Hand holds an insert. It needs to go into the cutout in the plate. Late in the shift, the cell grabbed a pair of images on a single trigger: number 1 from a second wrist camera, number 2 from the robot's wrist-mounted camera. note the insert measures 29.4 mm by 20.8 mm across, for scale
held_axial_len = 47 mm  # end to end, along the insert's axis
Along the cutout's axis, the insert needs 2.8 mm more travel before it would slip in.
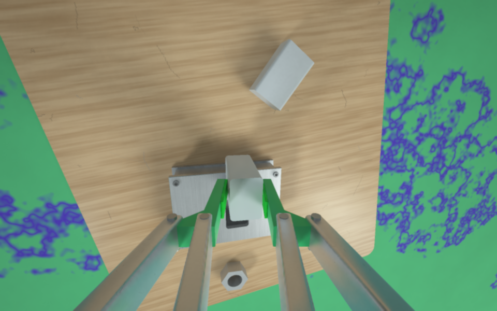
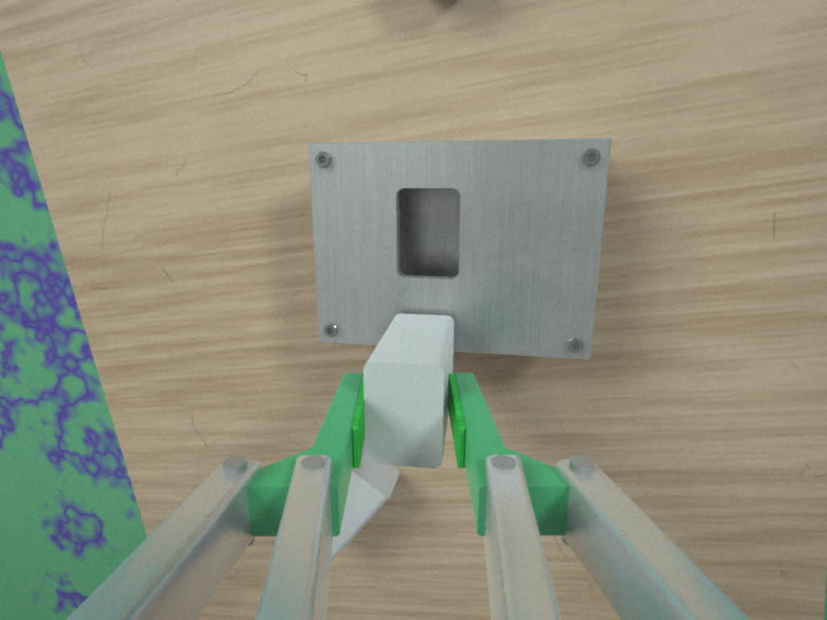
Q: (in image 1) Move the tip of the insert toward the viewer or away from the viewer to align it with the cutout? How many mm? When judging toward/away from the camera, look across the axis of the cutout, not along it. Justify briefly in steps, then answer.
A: Leading end at (238, 171), cutout at (237, 213)
Gap along the axis ≈ 2.8 mm
Pushed straight in, it lands at (237, 170)
Its miss has a component of 39.7 px toward the viewer
Scale that way ≈ 1.0 px/mm
Offset = 39.7 / 1.0 = 39.7 mm
=> 39.7 mm away
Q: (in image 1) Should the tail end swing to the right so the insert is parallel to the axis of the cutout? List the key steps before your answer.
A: Leading end at (238, 171)
30 mm back along its center line: (242, 187)
If it were straight, that would be at (245, 187)
The difference has a component of 2.8 px to the left
At about 1.42 px/mm, that's 2.8 / 1.42 = 2.0 mm
Its tail end leans asin(2.0 / 30) = 4° that way, so its leading end points to the right
=> yes
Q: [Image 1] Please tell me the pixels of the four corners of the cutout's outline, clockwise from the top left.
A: (225, 200), (248, 197), (248, 226), (226, 229)
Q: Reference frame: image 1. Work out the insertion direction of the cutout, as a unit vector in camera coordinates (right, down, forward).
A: [-0.22, -0.28, 0.94]
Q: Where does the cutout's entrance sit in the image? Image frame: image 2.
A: (427, 234)
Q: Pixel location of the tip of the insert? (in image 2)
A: (423, 354)
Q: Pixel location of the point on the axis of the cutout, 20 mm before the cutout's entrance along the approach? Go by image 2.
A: (416, 241)
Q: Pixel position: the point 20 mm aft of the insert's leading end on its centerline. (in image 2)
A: (416, 376)
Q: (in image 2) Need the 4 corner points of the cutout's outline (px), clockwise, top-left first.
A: (396, 188), (460, 188), (458, 279), (397, 277)
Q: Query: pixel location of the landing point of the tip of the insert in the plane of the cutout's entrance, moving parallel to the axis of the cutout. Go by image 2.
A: (424, 352)
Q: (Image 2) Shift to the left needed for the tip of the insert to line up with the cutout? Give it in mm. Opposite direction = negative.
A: -0.7
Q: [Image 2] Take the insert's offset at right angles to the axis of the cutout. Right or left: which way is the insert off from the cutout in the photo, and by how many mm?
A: Left, 0.7 mm
